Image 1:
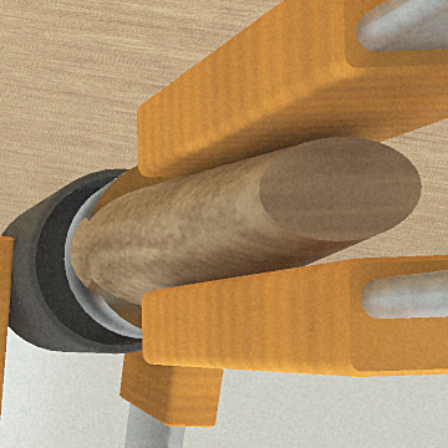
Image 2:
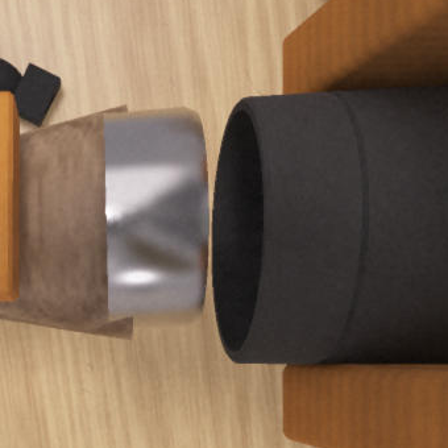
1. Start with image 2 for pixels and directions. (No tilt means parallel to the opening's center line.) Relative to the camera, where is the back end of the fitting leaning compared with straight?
Away from the camera
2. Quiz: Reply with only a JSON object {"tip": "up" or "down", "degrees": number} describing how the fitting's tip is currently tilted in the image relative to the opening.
{"tip": "up", "degrees": 2}
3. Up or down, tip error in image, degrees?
Up 2°
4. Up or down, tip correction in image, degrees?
Down 2°
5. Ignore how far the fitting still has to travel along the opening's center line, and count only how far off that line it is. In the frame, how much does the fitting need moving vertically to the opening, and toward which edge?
2 mm, toward the bottom edge
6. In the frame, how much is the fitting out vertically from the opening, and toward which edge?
2 mm, toward the top edge
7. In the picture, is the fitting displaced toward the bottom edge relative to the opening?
No
